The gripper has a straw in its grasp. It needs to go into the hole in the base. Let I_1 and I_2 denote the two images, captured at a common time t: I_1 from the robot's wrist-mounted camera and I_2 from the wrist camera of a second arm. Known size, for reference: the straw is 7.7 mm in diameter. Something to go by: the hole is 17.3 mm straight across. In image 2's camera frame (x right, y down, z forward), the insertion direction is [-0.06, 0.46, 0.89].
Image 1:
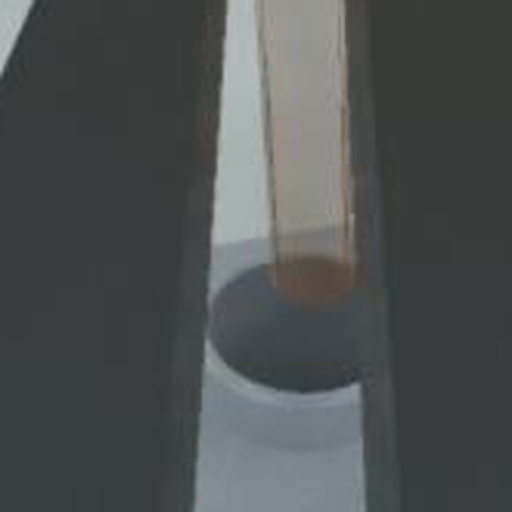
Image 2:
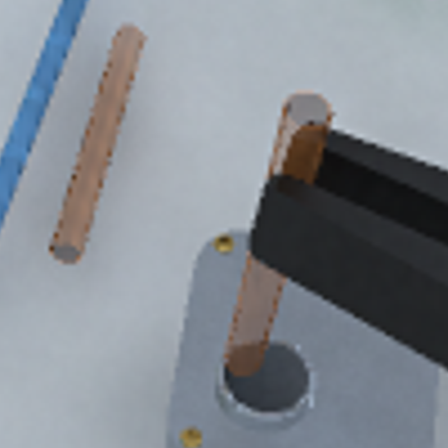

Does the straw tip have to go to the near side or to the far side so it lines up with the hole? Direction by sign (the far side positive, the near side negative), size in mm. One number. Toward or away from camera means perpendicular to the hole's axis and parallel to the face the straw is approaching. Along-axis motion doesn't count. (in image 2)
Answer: -2.6

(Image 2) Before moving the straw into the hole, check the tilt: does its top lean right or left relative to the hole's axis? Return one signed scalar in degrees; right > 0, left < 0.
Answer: 3

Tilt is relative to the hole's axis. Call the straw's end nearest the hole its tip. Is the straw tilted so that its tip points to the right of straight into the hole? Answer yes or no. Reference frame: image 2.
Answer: no

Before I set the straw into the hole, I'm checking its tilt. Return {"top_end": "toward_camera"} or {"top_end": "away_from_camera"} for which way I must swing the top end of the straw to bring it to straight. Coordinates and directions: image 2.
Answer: {"top_end": "away_from_camera"}

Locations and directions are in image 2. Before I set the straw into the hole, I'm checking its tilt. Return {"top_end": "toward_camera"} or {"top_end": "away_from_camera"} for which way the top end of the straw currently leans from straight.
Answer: {"top_end": "toward_camera"}
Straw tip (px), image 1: (313, 275)
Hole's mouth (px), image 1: (302, 322)
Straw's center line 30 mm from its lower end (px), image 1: (300, 10)
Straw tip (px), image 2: (242, 360)
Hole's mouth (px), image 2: (266, 376)
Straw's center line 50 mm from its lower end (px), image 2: (283, 206)
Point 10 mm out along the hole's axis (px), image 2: (271, 346)
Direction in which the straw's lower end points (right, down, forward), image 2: [-0.11, 0.38, 0.92]
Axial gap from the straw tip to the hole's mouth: 0.5 mm
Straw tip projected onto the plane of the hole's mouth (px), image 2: (242, 361)
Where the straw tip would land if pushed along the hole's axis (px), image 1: (313, 279)
